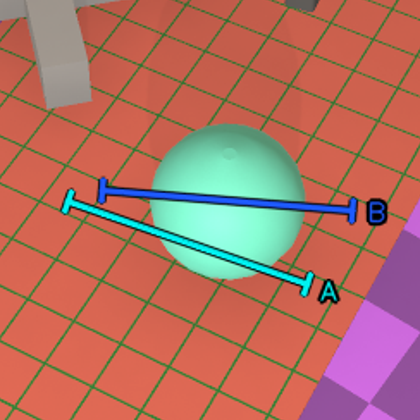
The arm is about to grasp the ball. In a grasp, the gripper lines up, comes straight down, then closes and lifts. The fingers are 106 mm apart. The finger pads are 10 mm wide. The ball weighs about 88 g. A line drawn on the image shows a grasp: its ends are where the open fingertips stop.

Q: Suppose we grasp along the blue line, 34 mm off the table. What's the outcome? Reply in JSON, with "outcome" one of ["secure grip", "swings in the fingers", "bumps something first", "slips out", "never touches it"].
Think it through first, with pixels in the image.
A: Open fingertips: [102, 190] and [352, 210]
Way in: clear.
The fingers overlap it by 32 mm from their tips.
Width at the pads: 64 mm
Once gripped, the pads press on it about 5° from head-on.
Weight: about 88 g
Center of mass: [227, 201], 2 mm horizontally from the middle of where it's gripped
The pads can hold that.
Answer: {"outcome": "secure grip"}
